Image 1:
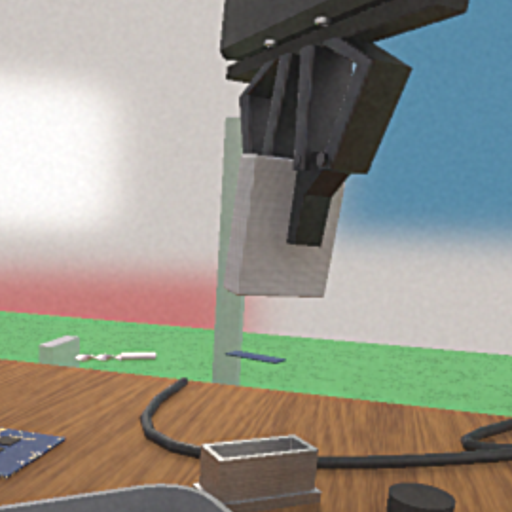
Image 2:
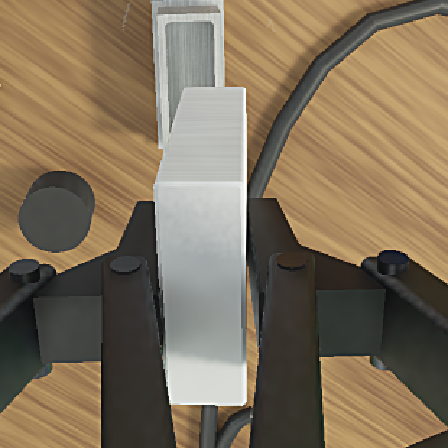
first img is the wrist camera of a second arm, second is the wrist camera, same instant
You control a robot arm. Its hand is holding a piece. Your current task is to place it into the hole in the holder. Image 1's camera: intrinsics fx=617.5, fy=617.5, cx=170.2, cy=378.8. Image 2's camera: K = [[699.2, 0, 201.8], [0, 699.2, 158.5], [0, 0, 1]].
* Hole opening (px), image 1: (259, 447)
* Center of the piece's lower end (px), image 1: (273, 293)
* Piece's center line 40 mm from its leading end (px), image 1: (290, 187)
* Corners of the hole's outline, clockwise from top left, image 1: (207, 445), (292, 437), (311, 448), (222, 458)
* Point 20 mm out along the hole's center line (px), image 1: (262, 400)
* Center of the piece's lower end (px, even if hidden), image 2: (216, 173)
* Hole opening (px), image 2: (191, 89)
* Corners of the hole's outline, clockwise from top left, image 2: (164, 22), (213, 20), (216, 152), (170, 154)
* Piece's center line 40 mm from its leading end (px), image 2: (206, 269)
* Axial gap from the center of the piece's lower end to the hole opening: 62.8 mm
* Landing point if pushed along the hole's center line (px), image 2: (203, 100)
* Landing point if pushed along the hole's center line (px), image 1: (262, 443)
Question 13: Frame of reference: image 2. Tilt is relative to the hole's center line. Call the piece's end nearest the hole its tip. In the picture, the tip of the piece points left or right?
right
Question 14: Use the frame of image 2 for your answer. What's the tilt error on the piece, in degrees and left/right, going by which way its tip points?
6° right
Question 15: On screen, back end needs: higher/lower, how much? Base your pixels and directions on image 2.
Higher, 2°
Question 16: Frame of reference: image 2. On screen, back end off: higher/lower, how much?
Lower, 2°
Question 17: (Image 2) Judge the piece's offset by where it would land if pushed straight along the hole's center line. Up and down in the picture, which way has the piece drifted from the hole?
Down
